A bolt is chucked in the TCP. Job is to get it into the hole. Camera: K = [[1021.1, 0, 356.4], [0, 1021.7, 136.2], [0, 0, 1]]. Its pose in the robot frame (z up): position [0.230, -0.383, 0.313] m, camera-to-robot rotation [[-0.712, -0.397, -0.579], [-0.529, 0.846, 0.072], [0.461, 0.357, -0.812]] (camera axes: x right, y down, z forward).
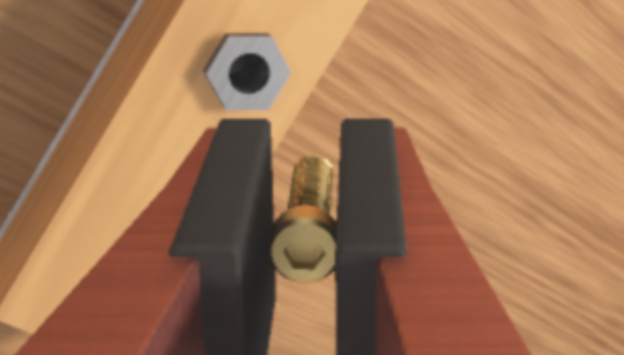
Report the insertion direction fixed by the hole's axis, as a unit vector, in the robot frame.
[-0.17, 0.00, -0.98]
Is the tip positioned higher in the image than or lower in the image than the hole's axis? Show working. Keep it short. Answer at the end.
Tip at (313, 171), hole at (249, 73)
Gap along the axis ≈ 28.3 mm
Pushed straight in, it lands at (265, 121)
Its miss has a component of 48.9 px toward the bottom of the picture
Scale that way ≈ 5.57 px/mm
Offset = 48.9 / 5.57 = 8.8 mm
Answer: Lower
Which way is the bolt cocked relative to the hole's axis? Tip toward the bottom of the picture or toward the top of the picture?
Up
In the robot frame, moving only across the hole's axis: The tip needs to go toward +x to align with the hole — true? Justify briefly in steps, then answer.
Move to the right ≈ -2.7 mm, along [-0.82, -0.56, 0.14]
Move toward the bottom of the picture ≈ -8.8 mm, along [-0.55, 0.83, 0.10]
x: -2.7 × -0.82 + -8.8 × -0.55 = 7.1 mm
Answer: Yes
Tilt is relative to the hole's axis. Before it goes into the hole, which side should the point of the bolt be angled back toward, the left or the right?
It should be angled back toward the left.
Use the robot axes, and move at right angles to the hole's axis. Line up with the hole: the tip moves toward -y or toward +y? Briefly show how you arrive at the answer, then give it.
Move to the right ≈ -2.7 mm, along [-0.82, -0.56, 0.14]
Move toward the bottom of the picture ≈ -8.8 mm, along [-0.55, 0.83, 0.10]
y: -2.7 × -0.56 + -8.8 × 0.83 = -5.8 mm
Answer: -y
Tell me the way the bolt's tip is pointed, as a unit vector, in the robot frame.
[-0.41, -0.22, -0.89]
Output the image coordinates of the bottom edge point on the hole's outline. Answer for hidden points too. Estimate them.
(250, 94)
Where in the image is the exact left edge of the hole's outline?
(228, 75)
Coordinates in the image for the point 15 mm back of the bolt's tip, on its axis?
(308, 213)
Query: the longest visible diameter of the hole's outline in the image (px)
43
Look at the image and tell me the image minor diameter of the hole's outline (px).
40
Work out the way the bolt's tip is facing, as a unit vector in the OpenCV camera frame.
[0.00, -0.34, 0.94]
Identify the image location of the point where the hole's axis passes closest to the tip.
(294, 117)
